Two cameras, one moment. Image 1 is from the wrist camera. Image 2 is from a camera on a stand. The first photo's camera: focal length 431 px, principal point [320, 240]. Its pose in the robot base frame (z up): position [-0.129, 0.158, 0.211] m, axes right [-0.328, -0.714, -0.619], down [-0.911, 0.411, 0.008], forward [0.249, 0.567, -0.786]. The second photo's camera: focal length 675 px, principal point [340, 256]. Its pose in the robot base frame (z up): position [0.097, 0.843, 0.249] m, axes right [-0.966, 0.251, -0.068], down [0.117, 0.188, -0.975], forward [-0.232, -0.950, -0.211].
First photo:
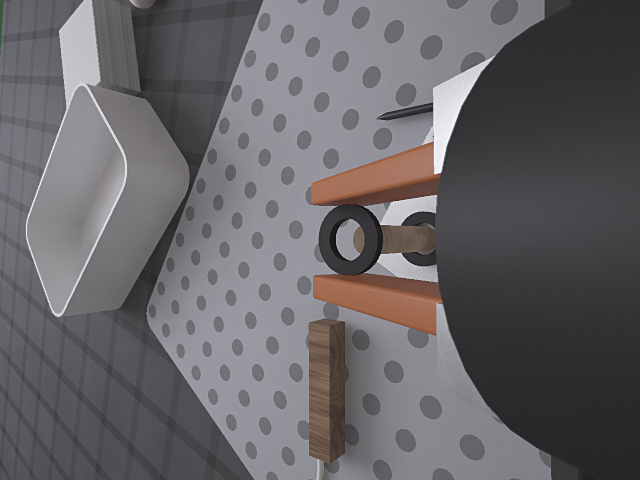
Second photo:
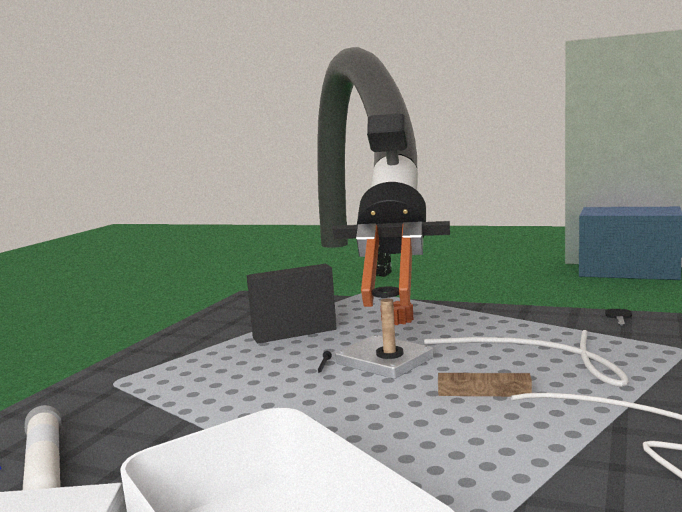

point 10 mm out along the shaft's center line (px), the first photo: [351, 240]
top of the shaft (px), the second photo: [386, 300]
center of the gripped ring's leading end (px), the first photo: [352, 239]
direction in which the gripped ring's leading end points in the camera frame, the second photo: [0.07, 0.98, 0.21]
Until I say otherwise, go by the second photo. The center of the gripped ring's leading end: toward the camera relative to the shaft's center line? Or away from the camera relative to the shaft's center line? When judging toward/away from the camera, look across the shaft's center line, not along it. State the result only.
toward
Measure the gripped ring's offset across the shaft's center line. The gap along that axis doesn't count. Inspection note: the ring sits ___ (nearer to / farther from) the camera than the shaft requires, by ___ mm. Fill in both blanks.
Nearer to, 2 mm
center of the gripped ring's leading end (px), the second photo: [386, 294]
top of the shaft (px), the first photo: [365, 239]
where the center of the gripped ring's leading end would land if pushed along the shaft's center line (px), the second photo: [386, 300]
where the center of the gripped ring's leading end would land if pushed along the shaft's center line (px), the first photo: [361, 239]
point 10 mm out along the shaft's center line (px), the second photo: [386, 290]
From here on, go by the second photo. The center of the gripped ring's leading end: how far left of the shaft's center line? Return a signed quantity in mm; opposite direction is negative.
0
